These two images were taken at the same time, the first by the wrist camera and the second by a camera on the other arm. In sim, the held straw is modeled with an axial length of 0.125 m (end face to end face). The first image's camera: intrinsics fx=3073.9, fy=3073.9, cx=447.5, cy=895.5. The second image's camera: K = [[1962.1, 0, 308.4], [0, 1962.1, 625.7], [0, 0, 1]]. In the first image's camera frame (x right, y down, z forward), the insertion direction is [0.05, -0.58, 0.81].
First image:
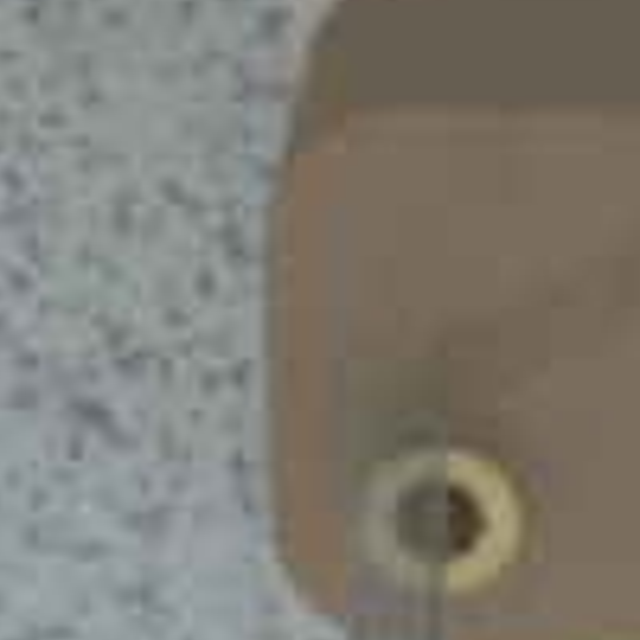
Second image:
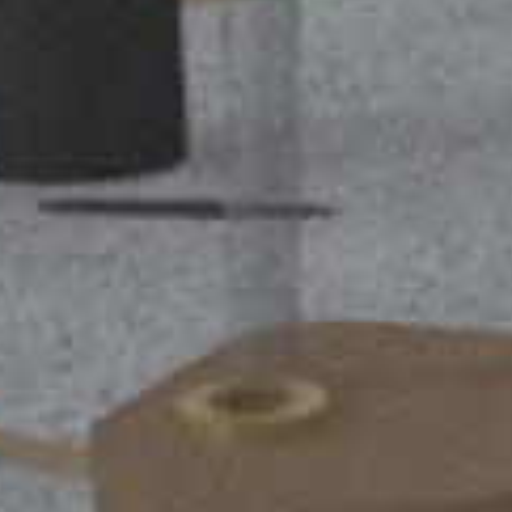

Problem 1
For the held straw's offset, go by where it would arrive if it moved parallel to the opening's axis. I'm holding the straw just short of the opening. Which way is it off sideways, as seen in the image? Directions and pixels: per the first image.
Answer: Left.

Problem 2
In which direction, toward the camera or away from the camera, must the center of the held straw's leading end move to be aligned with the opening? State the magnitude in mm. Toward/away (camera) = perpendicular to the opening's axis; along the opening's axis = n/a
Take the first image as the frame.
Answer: Away, 9 mm

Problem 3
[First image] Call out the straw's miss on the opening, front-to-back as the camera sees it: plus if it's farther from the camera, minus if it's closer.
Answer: -9 mm

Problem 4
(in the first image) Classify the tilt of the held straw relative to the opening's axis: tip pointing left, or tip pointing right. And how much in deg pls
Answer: Left, 3 degrees

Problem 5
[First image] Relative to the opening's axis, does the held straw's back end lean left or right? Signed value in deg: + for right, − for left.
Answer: 3
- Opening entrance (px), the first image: (438, 521)
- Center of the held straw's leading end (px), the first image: (401, 424)
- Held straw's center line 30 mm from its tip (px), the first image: (396, 623)
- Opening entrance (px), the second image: (250, 399)
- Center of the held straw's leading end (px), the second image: (265, 358)
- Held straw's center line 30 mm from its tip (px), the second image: (261, 27)
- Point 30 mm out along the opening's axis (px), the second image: (233, 52)
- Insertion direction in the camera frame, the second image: [0.04, 0.91, 0.42]
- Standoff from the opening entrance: 1 mm
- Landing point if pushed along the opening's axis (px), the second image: (265, 367)
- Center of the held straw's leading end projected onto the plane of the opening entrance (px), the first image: (402, 419)

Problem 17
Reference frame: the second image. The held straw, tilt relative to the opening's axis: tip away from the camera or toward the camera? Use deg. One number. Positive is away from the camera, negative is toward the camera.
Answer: 3

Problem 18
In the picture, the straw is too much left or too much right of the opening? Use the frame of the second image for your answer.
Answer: Too much right
